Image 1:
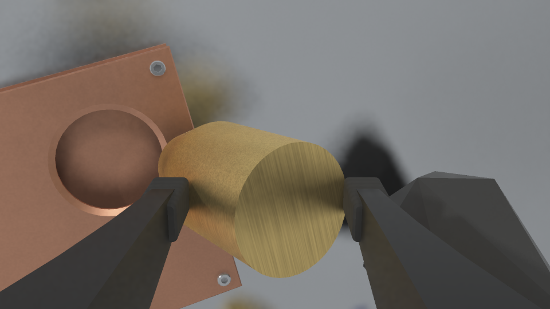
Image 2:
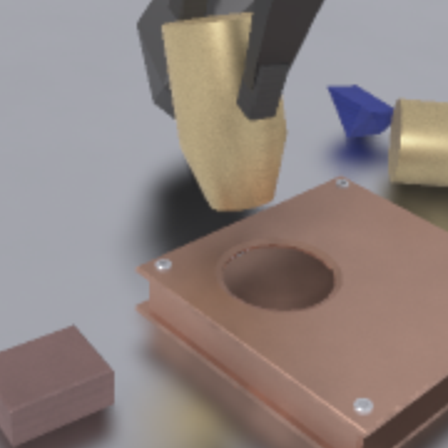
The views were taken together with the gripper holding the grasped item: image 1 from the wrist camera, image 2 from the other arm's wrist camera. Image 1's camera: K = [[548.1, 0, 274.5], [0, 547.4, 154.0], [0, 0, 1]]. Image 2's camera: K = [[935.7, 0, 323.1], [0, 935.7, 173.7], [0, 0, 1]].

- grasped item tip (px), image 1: (187, 164)
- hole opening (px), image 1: (110, 161)
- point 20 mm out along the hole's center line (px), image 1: (109, 179)
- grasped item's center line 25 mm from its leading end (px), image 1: (228, 182)
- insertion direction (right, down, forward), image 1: [-0.26, -0.24, 0.93]
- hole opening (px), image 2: (279, 273)
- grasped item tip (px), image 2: (242, 201)
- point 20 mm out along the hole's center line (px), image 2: (284, 214)
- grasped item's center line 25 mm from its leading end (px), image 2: (231, 119)
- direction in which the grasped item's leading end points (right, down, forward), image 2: [0.11, 0.97, 0.23]
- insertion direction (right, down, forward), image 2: [-0.10, 0.87, 0.48]
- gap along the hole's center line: 11.6 mm
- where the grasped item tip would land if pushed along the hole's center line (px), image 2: (240, 233)
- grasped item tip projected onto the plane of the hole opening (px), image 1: (183, 155)

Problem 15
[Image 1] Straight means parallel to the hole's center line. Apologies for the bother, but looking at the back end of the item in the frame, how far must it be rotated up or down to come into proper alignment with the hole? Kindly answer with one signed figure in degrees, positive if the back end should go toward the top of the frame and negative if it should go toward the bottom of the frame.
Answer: -2°

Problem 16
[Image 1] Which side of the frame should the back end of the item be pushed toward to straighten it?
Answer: Left

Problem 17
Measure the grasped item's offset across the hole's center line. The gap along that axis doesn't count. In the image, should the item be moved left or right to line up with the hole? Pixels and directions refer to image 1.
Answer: Left

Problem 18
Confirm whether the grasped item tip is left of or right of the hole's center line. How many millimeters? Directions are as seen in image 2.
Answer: 12.5 mm left

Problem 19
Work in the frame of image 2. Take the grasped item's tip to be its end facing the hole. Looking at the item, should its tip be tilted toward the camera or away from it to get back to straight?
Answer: away

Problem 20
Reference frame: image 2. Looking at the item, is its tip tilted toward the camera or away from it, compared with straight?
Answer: toward
